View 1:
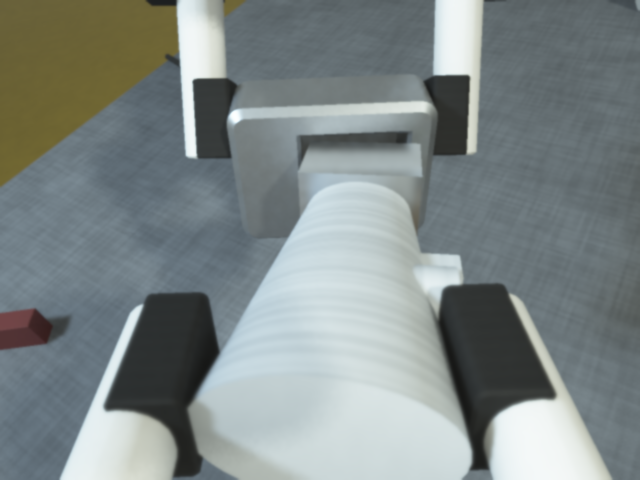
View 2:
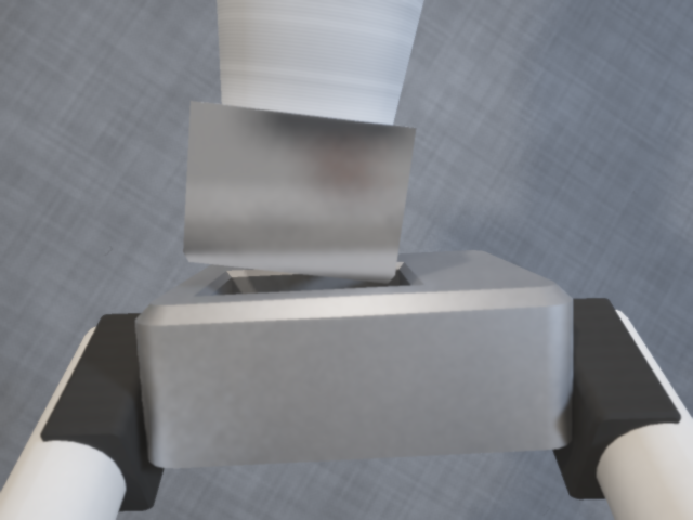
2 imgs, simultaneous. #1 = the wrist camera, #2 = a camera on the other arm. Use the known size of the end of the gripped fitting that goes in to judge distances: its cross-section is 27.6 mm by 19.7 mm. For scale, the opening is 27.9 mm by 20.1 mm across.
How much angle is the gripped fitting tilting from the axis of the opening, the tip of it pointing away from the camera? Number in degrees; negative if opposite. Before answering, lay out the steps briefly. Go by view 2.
If it were straight, the gripped fitting would be seen about 83° from end-on
It's seen about 75° from end-on
Its tail end leans 83 - 75 = 8° closer to the camera, so its tip points farther from the camera
Final answer: 8

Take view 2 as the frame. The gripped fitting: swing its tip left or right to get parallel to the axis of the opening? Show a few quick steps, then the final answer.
Tip at (294, 255)
30 mm back along its center line: (315, 40)
If it were straight, that would be at (281, 44)
The difference has a component of 33.6 px right
At about 7.26 px/mm, that's 33.6 / 7.26 = 4.6 mm
Its tail end leans asin(4.6 / 30) = 9° that way, so its tip points left
Final answer: right
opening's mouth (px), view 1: (353, 169)
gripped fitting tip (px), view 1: (364, 175)
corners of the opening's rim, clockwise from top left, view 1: (300, 138), (408, 134), (402, 198), (304, 202)
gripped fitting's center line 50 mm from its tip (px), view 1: (346, 292)
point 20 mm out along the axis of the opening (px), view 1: (360, 213)
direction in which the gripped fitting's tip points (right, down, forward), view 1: [0.15, -0.53, 0.84]
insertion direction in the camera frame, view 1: [-0.02, -0.63, 0.78]
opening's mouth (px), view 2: (312, 276)
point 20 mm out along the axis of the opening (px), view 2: (304, 140)
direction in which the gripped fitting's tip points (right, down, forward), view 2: [-0.12, 0.96, 0.24]
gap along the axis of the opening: 3.4 mm
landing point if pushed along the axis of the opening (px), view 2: (295, 277)
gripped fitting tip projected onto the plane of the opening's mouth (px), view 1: (363, 168)

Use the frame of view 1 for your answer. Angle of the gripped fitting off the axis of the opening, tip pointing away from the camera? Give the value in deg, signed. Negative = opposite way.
9

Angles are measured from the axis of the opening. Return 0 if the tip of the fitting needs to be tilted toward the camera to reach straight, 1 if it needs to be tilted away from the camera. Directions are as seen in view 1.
0
